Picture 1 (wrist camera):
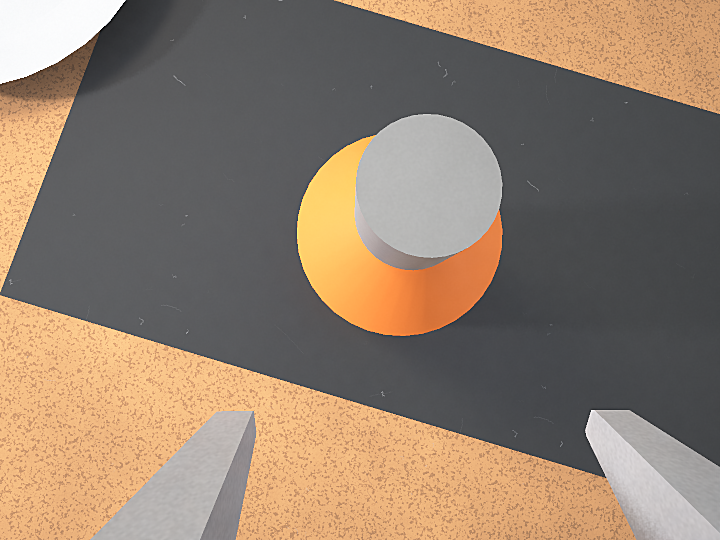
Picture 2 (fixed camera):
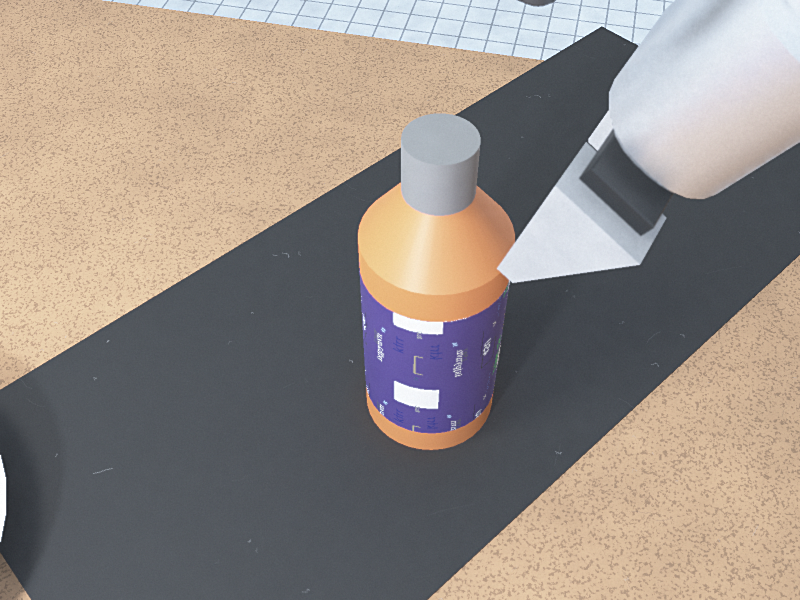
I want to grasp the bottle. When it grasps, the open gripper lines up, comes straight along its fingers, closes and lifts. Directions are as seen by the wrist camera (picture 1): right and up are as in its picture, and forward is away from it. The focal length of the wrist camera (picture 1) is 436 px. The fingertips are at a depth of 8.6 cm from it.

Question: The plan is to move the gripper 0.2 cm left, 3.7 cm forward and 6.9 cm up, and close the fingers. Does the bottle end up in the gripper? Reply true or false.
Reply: true

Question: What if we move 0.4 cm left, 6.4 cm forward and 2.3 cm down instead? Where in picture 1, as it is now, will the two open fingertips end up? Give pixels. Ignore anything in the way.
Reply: [289, 424] and [480, 424]

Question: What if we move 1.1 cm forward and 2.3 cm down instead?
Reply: [267, 507] and [562, 505]

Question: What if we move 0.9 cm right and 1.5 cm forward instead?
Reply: [309, 399] and [593, 398]

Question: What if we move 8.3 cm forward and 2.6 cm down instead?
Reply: [306, 415] and [476, 414]
